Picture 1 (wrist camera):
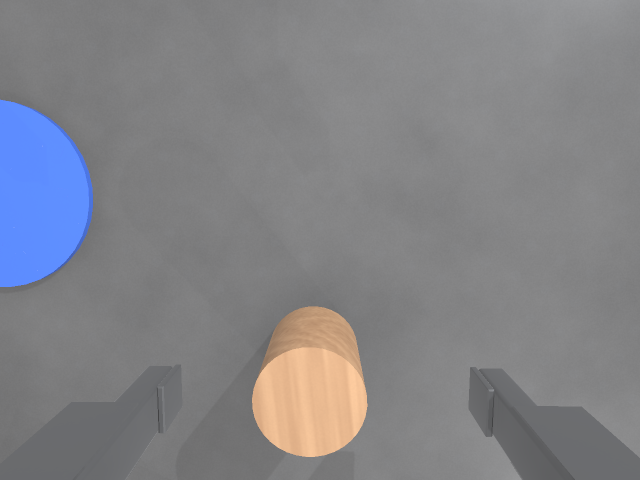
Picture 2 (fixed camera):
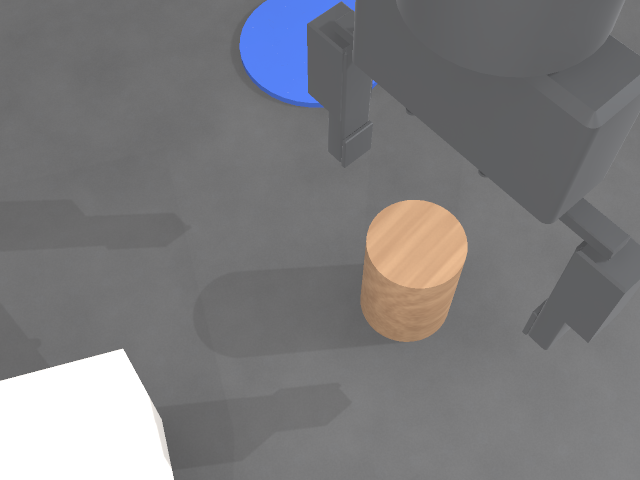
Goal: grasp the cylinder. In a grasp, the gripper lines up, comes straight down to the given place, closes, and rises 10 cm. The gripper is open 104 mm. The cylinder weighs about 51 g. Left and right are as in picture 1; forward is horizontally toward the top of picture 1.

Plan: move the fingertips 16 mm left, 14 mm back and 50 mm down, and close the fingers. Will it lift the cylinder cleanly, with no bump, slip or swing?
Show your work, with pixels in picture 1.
Open fingertips: (182, 368) and (402, 370)
Their height above the table: 12 mm
Way in: clear.
The fingers overlap it by 46 mm from their tips.
Width at the pads: 42 mm
Once gripped, the pads press on it head-on.
Weight: about 51 g
Center of mass: (311, 372), 6 mm horizontally from the middle of where it's gripped
The pads can hold that.
Answer: Yes

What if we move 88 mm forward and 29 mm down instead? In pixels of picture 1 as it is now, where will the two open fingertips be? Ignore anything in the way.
(196, 146) and (455, 147)

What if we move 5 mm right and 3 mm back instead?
(195, 394) and (482, 396)
